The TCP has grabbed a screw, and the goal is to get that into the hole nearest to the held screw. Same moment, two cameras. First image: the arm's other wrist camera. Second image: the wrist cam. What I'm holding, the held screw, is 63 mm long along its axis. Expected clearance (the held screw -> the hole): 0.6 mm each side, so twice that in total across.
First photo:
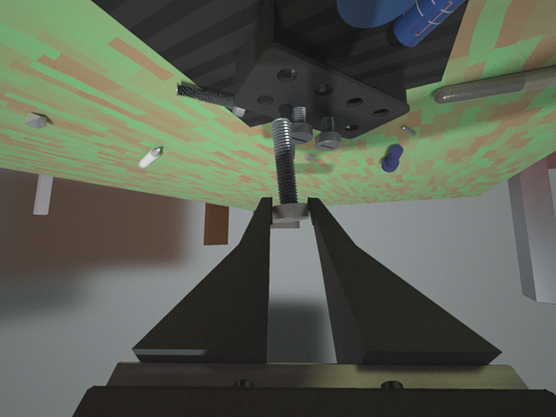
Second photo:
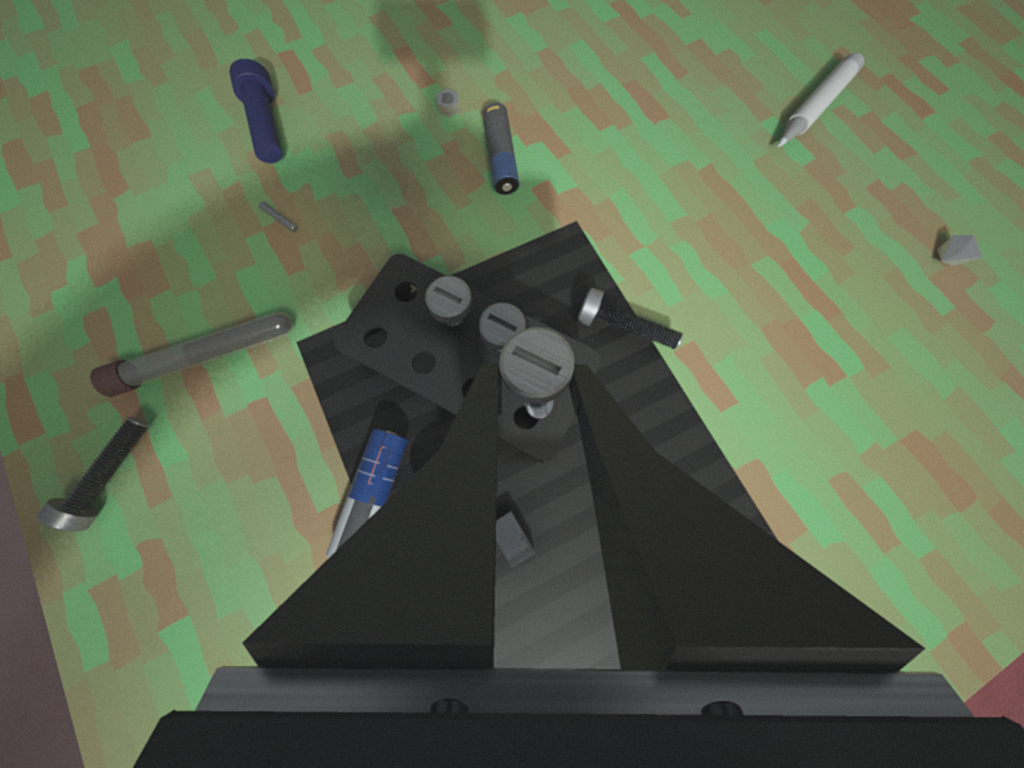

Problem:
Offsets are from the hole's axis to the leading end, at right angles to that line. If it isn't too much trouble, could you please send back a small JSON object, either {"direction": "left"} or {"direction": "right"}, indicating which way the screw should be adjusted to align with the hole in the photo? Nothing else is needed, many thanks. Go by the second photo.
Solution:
{"direction": "left"}

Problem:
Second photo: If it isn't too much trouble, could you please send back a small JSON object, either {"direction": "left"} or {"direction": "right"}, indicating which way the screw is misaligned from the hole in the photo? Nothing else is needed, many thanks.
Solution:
{"direction": "right"}

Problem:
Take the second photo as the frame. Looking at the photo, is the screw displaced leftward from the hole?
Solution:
No

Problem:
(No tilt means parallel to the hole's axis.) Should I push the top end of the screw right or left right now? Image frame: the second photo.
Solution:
Right

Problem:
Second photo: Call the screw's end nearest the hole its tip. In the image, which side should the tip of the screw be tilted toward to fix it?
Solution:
Left

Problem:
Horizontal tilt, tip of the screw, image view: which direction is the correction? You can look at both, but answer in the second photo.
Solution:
Left
